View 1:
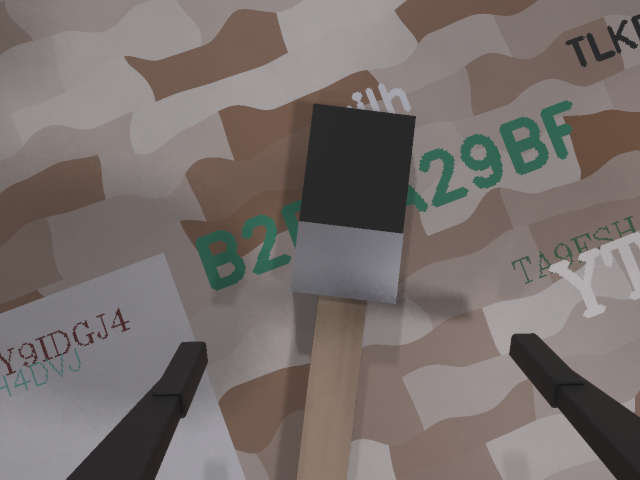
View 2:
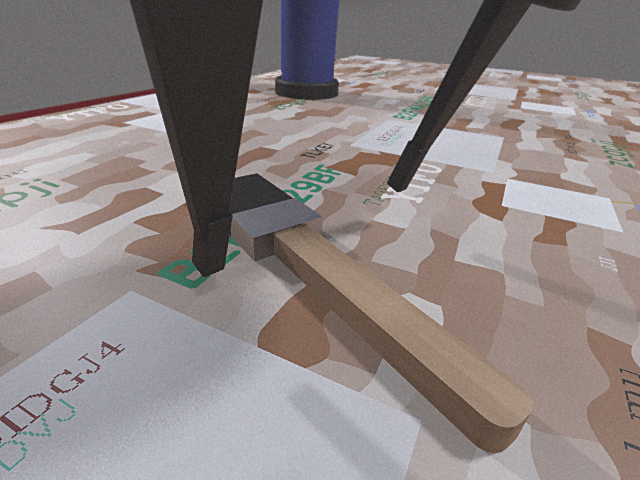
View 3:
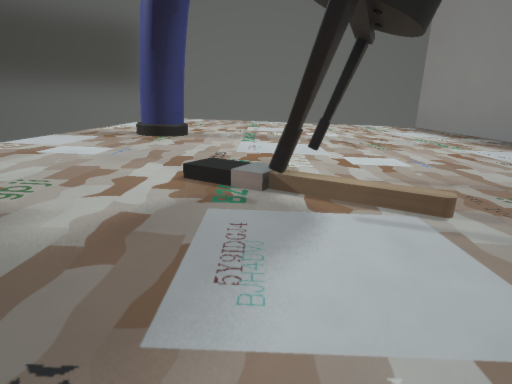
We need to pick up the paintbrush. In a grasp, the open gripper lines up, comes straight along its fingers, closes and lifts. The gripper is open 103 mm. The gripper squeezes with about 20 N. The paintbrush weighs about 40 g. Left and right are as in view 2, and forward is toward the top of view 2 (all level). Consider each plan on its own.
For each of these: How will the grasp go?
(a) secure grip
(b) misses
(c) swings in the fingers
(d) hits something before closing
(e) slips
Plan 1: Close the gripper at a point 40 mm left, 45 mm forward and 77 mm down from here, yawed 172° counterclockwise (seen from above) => d
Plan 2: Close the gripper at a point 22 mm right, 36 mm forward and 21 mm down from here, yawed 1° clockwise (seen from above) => d
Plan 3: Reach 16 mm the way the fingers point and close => a
